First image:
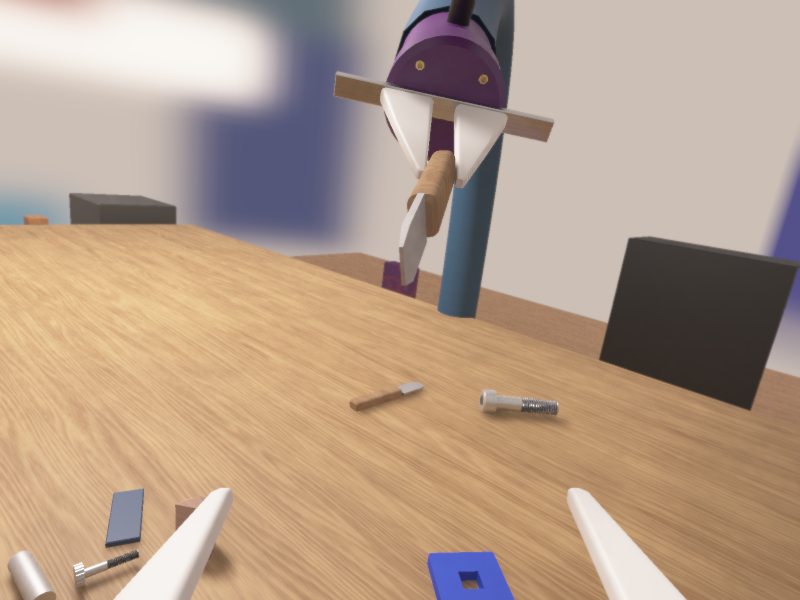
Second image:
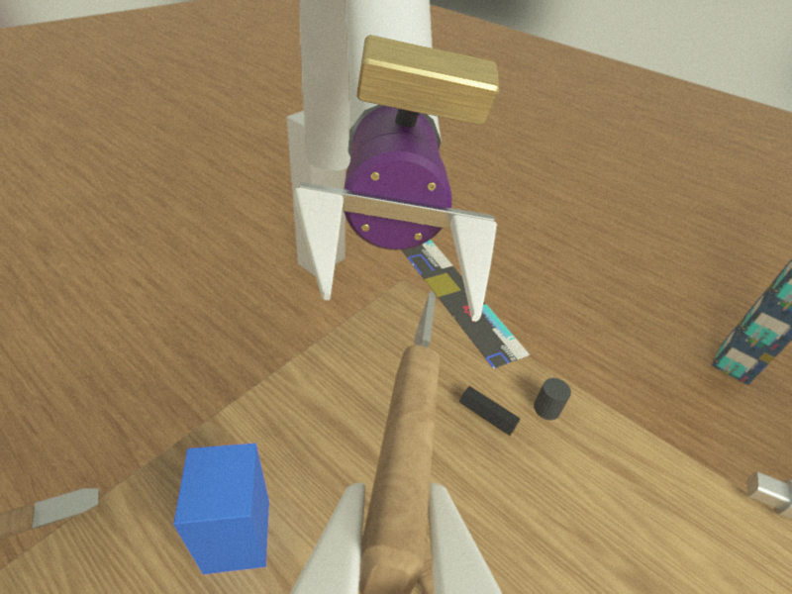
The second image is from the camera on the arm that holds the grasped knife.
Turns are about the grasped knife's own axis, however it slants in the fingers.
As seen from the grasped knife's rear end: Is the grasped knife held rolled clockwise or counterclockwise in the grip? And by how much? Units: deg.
Clockwise, 15°

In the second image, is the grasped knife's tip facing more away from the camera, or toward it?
Away

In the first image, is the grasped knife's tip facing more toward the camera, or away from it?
Toward

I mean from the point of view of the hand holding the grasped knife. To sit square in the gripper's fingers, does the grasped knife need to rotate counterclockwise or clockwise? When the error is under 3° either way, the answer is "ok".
Counterclockwise
